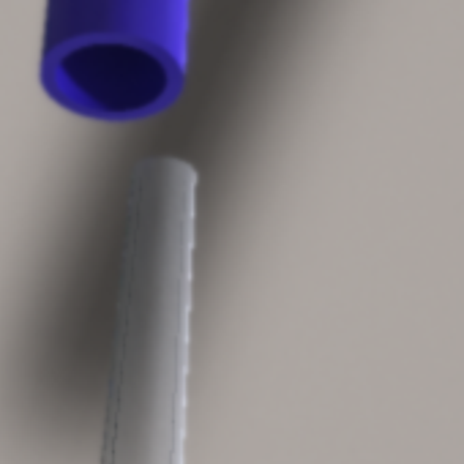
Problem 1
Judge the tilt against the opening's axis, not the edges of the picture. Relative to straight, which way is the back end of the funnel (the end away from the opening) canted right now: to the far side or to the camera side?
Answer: Far side
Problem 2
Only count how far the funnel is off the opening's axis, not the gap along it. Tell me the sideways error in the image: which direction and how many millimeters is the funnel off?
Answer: Right, 5.0 mm
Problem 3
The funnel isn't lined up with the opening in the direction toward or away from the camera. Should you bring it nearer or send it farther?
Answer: Nearer
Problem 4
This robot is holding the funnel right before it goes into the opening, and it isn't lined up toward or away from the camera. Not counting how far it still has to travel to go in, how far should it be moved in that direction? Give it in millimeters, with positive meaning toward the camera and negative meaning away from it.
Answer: +4.4 mm
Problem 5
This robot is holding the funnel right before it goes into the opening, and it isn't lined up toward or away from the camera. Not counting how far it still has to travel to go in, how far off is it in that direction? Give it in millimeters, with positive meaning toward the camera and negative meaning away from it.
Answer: -4.4 mm
